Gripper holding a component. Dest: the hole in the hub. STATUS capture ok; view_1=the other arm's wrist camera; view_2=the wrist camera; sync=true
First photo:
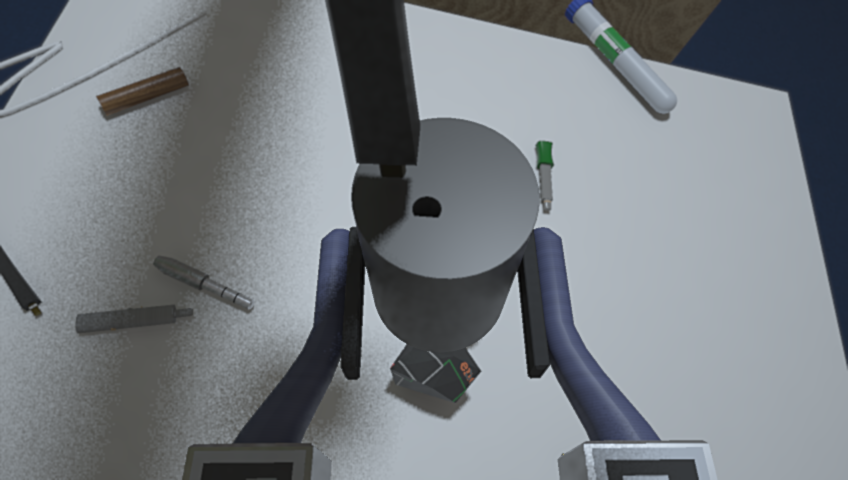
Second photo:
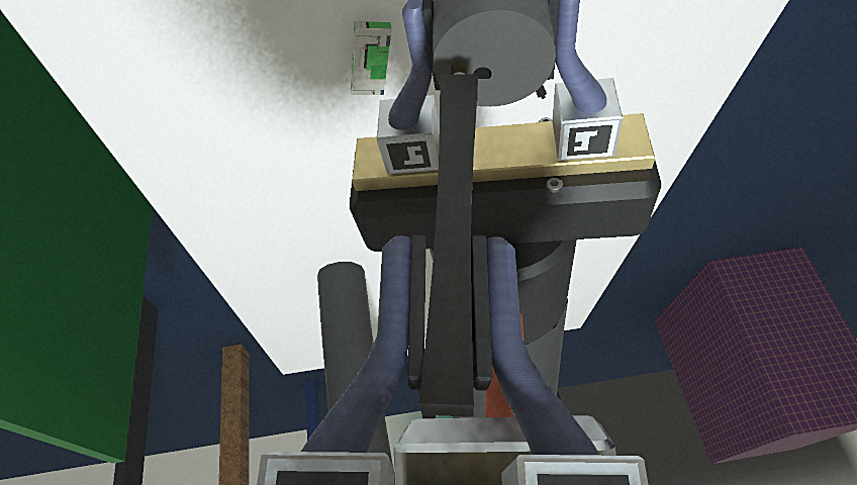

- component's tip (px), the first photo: (393, 171)
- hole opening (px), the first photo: (426, 209)
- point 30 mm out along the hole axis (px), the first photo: (427, 51)
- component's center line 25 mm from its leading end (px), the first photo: (371, 32)
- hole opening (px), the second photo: (482, 74)
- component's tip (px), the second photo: (459, 66)
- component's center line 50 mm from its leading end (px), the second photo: (452, 262)
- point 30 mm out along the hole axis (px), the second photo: (487, 178)
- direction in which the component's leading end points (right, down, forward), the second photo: [0.06, -0.85, 0.52]
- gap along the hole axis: 2.2 mm
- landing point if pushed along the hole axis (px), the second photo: (459, 59)
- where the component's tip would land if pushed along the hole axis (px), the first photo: (394, 179)
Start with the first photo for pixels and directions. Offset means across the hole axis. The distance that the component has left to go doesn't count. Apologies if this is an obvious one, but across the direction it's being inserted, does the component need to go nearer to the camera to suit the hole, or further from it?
nearer
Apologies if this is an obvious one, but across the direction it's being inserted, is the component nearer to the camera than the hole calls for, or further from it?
further
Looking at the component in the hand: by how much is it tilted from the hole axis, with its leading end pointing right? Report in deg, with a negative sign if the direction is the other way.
+2
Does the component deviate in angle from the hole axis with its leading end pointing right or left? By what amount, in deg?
right, 2°
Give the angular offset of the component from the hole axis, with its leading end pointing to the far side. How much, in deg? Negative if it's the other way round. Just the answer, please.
-1
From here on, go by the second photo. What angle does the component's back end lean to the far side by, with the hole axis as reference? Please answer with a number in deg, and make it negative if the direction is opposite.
-1
